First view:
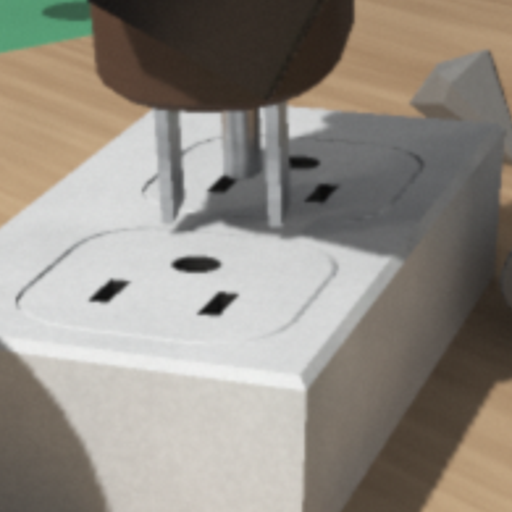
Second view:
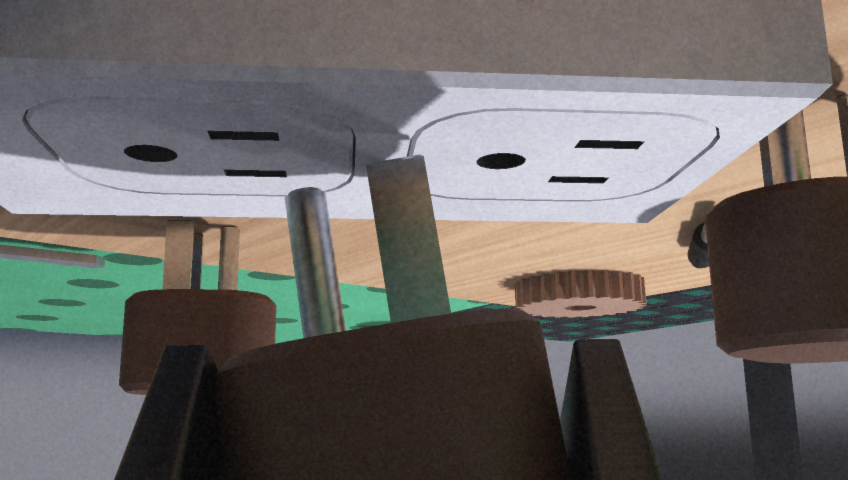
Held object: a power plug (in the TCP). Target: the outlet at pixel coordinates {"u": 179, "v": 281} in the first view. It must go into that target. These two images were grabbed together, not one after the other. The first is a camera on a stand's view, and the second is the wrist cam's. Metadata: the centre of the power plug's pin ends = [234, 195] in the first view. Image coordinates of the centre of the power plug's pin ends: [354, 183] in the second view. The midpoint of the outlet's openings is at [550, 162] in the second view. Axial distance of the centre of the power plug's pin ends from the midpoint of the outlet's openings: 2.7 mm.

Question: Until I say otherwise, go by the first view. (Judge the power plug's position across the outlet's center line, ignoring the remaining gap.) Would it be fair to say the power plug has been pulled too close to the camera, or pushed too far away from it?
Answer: pushed
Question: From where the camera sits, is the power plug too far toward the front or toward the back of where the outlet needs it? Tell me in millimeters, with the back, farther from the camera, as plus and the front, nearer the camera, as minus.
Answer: +22.0 mm
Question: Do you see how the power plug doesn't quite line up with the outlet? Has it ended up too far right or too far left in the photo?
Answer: It's ended up too far right.
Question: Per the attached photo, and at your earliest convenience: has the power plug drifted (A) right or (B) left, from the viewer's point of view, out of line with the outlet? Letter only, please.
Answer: A
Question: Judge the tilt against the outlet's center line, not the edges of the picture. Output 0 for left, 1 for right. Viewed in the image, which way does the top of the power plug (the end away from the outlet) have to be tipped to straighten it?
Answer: 1
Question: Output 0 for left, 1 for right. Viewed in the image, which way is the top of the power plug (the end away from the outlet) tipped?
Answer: 0
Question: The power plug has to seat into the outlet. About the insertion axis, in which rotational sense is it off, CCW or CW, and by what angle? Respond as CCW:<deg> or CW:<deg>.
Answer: CCW:7
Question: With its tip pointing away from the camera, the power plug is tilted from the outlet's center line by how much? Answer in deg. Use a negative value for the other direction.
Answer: +8
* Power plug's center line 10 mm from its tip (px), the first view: [230, 117]
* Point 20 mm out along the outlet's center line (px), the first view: [179, 105]
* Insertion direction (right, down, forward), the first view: [0.04, 0.89, 0.46]
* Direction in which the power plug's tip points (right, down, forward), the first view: [0.11, 0.81, 0.58]
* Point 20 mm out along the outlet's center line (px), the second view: [558, 332]
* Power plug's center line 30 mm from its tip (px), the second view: [395, 447]
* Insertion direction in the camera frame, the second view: [-0.01, -0.97, 0.24]
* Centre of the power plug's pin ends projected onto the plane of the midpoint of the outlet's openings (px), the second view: [355, 161]
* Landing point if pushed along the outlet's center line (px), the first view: [234, 217]
